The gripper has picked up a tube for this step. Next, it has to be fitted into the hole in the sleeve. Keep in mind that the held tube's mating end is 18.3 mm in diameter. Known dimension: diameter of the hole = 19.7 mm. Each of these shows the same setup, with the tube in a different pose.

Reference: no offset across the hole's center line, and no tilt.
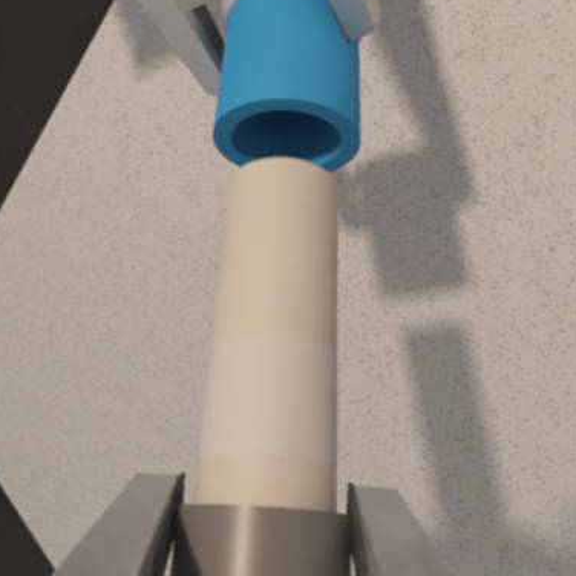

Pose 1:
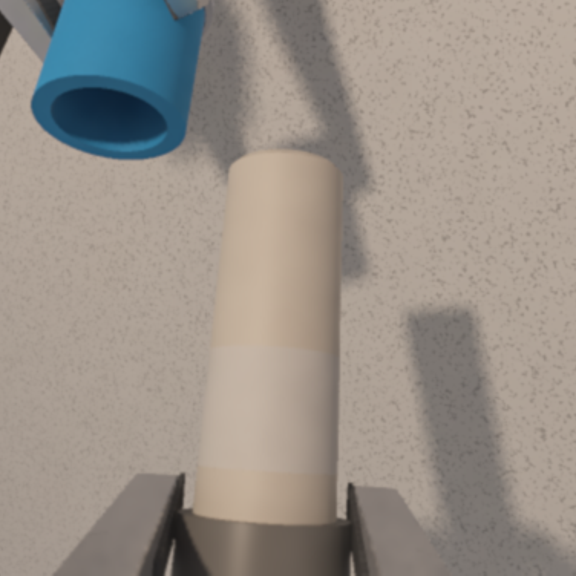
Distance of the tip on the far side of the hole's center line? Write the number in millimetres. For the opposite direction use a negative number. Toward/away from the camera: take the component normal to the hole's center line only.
-6.9

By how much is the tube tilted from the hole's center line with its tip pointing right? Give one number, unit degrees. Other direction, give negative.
-0.9

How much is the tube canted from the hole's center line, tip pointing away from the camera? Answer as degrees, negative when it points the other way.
-6.8

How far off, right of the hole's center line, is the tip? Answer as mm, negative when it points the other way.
29.9
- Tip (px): (286, 170)
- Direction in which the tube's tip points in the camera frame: [0.06, -0.89, 0.46]

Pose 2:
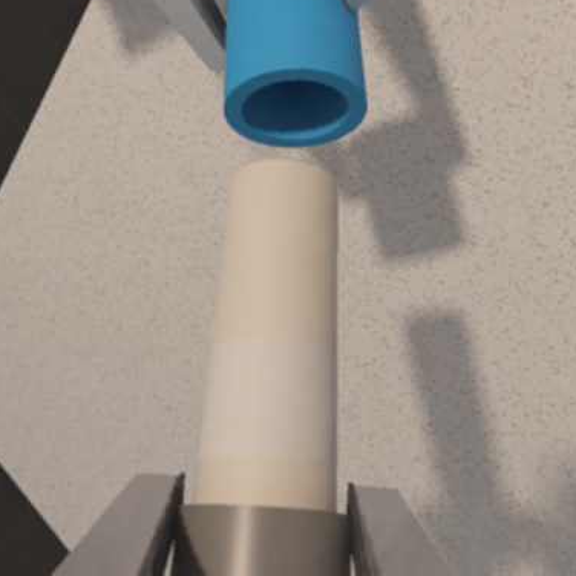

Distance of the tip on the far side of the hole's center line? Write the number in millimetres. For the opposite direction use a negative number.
-0.1

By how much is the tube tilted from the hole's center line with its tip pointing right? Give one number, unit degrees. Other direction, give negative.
4.0

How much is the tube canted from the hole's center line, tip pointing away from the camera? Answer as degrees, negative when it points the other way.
1.7

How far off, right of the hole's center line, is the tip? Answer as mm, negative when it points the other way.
-2.3
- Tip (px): (284, 182)
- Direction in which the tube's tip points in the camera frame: [0.05, -0.82, 0.56]

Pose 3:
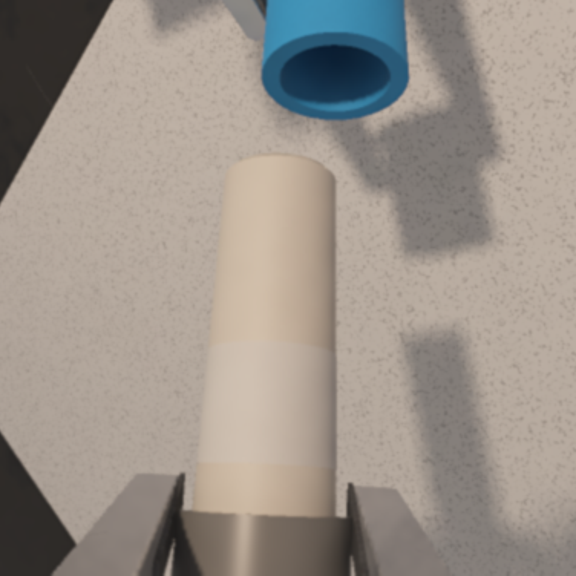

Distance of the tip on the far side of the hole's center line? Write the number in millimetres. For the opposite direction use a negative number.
2.5

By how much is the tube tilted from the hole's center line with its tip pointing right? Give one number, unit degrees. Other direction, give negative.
-0.4

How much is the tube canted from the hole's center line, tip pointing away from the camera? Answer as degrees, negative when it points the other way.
-2.3

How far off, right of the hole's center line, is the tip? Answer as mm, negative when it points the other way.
-8.7
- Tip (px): (280, 175)
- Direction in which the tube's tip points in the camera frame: [0.04, -0.86, 0.51]
